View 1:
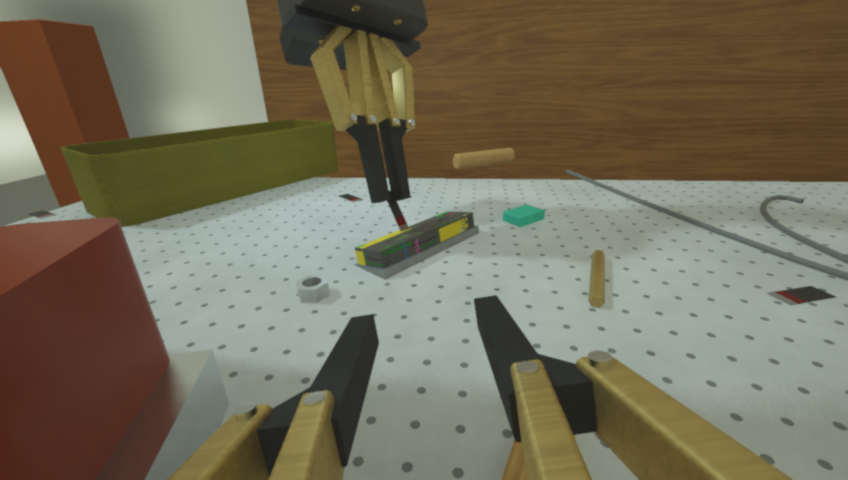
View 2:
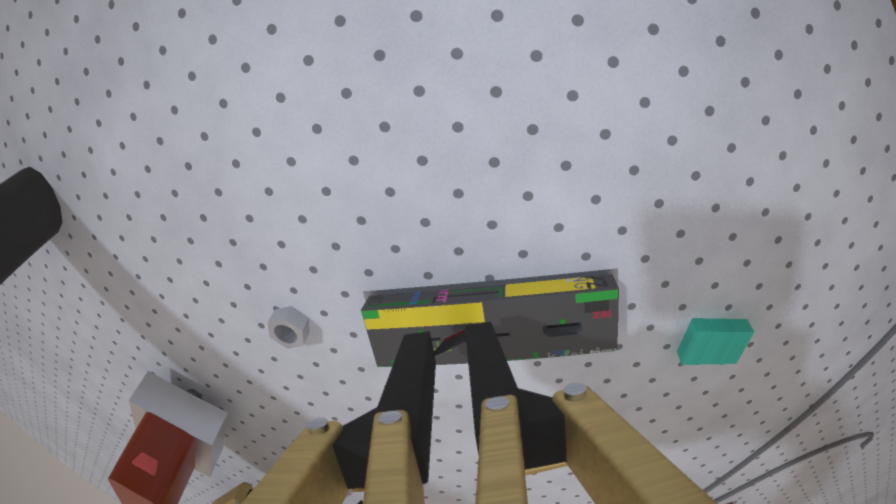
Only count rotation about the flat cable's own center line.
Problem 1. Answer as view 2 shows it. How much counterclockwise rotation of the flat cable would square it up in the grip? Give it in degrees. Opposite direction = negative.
-16.9
